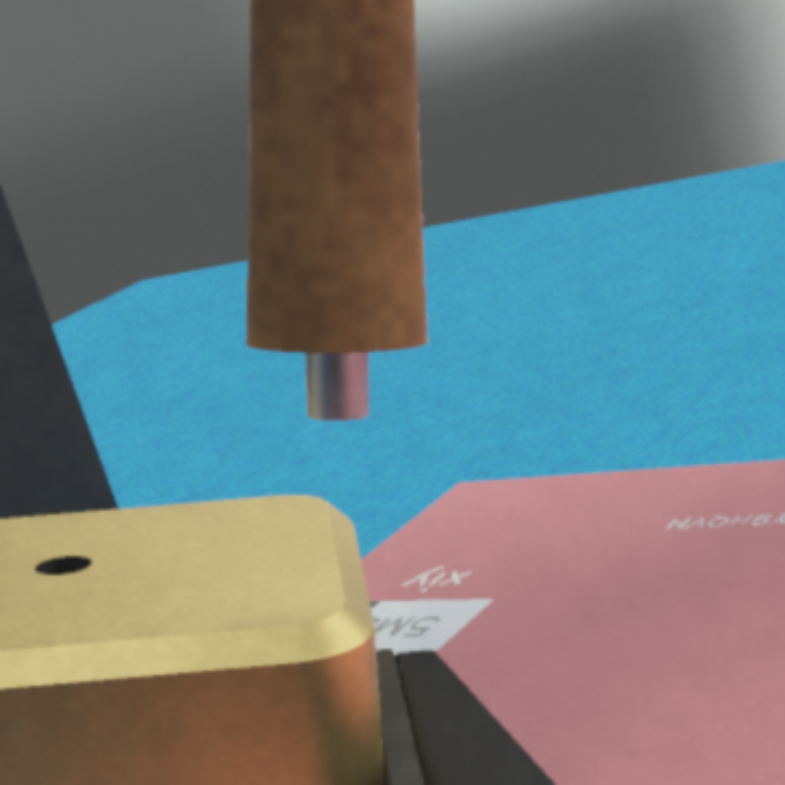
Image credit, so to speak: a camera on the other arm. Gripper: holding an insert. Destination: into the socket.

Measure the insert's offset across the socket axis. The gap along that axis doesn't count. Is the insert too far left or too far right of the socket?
right

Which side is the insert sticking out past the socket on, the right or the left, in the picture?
right

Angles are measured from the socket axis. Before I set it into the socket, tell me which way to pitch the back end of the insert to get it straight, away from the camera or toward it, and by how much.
Toward the camera by 5°

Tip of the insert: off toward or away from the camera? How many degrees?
Toward, 5°

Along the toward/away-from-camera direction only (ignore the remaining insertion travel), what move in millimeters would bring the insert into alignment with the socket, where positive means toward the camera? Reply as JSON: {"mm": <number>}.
{"mm": -15.5}

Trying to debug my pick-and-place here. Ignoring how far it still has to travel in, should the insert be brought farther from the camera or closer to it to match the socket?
Farther

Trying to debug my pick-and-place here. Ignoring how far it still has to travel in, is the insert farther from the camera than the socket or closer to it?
Closer

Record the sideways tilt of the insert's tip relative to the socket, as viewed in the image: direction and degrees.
Left, 4°
